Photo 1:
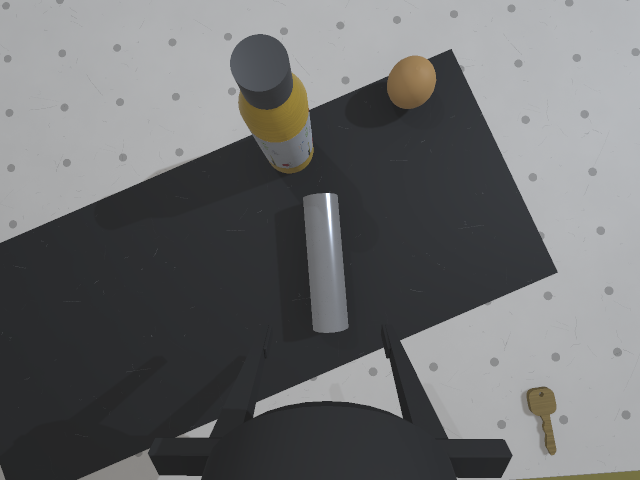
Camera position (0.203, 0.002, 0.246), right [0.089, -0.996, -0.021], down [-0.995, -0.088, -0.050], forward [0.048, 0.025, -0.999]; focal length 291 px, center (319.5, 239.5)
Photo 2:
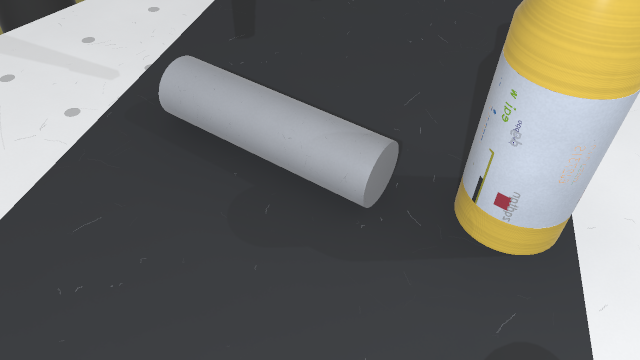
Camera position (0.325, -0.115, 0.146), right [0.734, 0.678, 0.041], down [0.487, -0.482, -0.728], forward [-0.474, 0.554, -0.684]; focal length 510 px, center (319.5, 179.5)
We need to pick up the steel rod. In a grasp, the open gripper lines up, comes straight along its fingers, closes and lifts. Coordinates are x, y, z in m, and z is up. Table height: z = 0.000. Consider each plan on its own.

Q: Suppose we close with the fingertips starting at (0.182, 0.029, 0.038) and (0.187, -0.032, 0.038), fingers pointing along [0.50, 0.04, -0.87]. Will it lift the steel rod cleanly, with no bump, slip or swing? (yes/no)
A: no

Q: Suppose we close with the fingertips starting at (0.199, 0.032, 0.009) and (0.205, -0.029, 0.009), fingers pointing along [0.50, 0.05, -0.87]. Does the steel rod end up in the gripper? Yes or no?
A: Yes

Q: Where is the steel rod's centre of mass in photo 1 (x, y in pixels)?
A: (325, 261)

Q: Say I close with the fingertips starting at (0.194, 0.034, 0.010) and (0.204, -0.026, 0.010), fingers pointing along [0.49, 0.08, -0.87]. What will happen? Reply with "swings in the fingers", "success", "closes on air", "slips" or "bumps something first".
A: success

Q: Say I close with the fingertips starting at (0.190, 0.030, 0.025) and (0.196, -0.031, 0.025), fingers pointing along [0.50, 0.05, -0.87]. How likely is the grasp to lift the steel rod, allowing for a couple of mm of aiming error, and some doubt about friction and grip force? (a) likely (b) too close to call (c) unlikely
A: c

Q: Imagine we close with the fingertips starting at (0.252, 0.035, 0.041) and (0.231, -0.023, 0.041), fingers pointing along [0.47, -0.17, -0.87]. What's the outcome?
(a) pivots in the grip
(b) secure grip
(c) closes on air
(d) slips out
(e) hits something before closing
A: c
